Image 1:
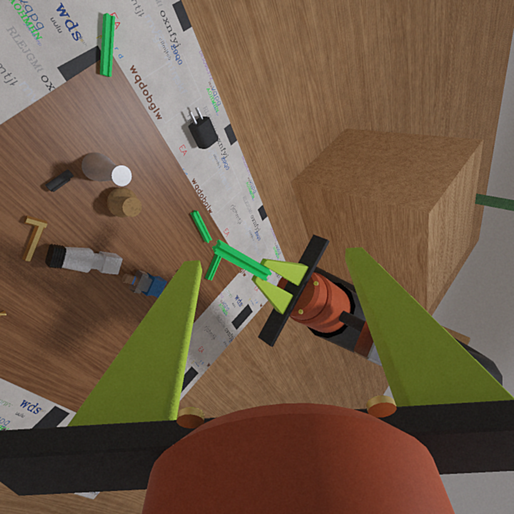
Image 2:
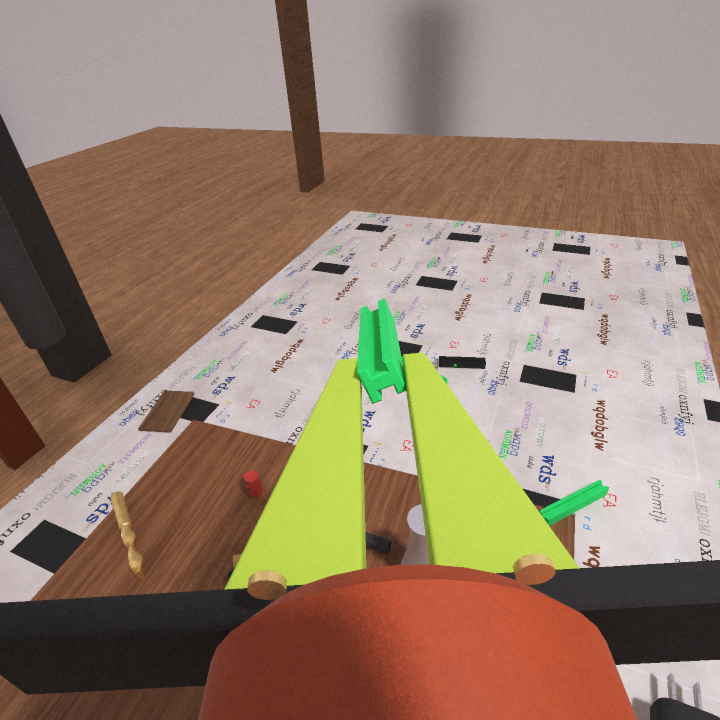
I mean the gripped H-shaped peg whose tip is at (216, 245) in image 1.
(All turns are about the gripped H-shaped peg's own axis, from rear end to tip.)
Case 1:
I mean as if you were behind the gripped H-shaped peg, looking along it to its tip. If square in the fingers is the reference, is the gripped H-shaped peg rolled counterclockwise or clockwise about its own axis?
Counterclockwise

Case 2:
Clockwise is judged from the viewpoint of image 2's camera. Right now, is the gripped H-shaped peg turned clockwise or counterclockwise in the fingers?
Counterclockwise

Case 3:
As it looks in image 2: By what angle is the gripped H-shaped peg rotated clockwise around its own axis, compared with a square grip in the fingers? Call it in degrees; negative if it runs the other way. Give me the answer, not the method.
-19

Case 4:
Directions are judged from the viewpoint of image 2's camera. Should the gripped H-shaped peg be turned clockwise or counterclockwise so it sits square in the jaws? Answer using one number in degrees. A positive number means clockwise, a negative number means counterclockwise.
19

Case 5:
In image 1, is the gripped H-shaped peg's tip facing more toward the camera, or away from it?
Toward
